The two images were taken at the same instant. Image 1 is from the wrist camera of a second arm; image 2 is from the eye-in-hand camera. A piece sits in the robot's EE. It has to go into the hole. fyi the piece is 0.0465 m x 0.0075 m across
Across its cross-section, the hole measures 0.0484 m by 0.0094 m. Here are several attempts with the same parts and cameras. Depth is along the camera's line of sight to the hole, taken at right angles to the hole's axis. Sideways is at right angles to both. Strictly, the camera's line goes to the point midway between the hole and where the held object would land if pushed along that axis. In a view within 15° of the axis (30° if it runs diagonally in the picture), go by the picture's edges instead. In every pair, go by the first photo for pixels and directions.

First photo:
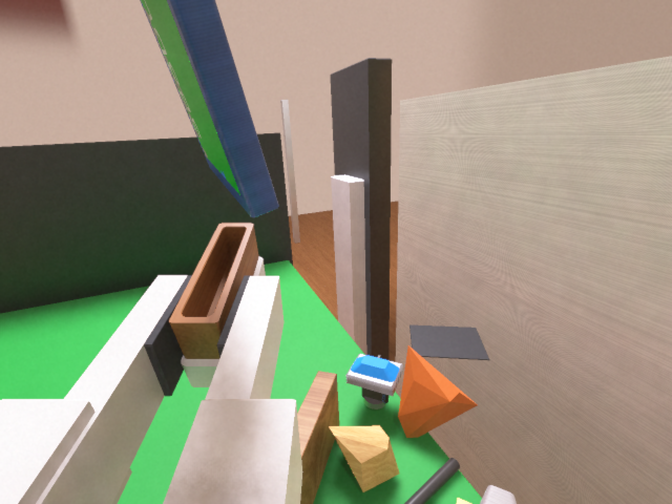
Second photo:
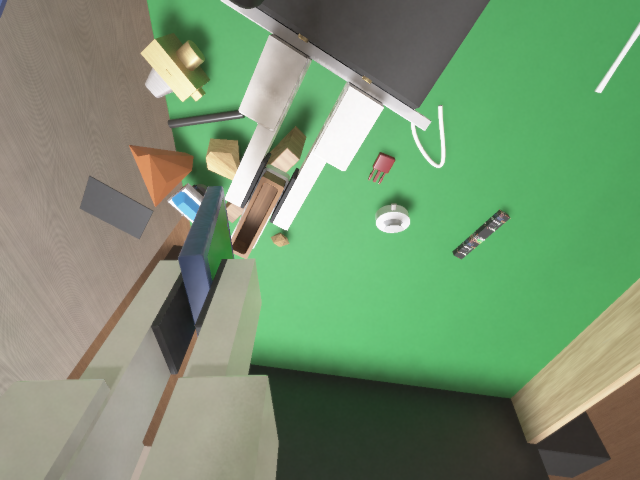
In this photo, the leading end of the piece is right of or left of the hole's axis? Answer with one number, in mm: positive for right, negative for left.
11.3
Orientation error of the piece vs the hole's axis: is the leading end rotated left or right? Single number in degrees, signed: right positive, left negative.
9
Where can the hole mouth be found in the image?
(218, 263)

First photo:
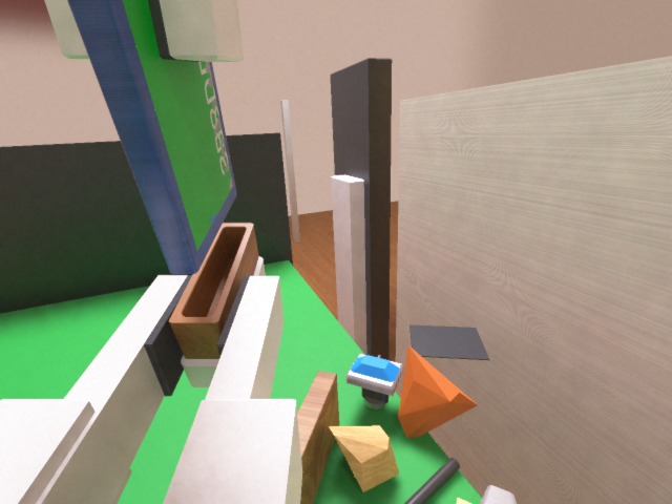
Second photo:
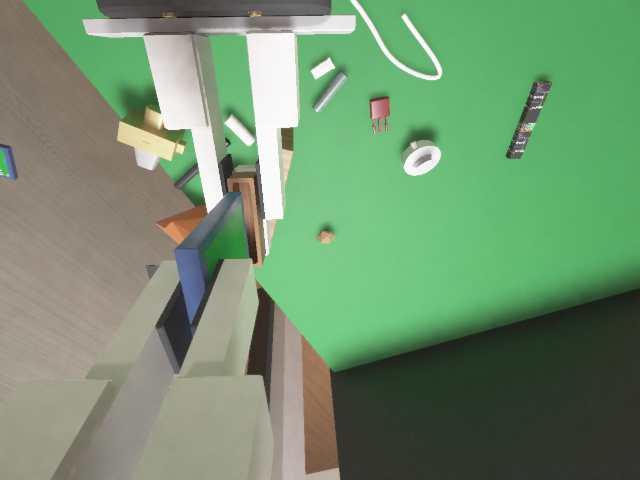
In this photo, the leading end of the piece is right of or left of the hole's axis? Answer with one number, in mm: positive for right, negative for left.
0.0
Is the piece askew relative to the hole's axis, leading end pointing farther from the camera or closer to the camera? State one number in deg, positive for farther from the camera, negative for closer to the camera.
0
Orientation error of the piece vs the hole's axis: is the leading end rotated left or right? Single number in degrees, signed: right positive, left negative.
0
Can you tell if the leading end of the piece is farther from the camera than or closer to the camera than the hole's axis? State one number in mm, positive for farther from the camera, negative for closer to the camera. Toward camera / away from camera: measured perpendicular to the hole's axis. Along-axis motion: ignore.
0.0
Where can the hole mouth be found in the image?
(218, 263)

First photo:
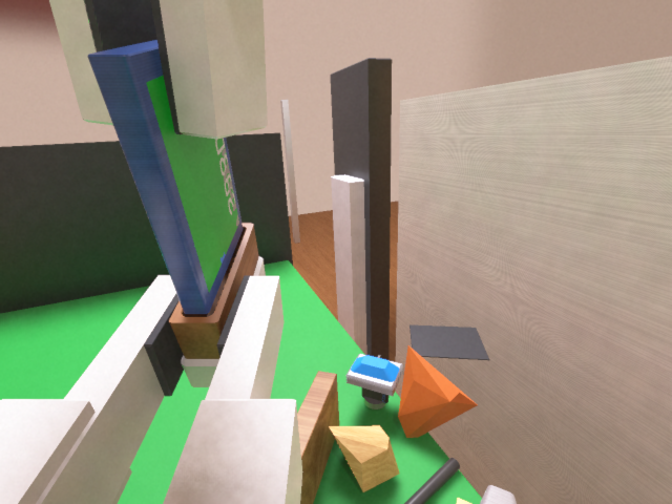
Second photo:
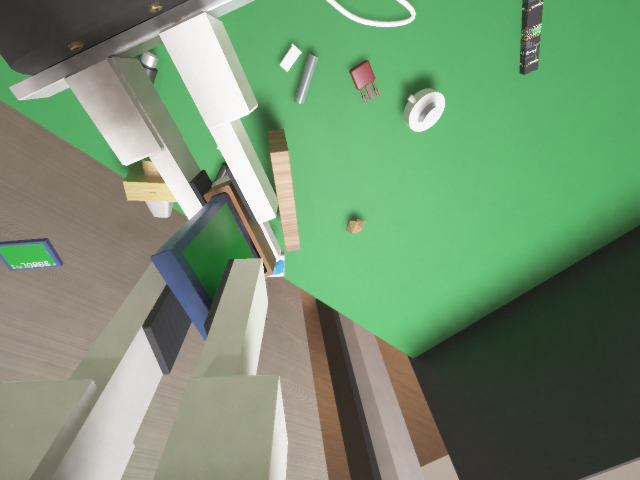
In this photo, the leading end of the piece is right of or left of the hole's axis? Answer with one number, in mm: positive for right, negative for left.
-0.3
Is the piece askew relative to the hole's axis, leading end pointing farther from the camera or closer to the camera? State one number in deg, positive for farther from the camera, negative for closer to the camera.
0
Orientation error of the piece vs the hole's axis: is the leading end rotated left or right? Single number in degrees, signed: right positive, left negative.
0
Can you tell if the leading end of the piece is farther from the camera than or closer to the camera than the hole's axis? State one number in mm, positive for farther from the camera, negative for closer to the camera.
-0.6
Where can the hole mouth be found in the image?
(218, 263)
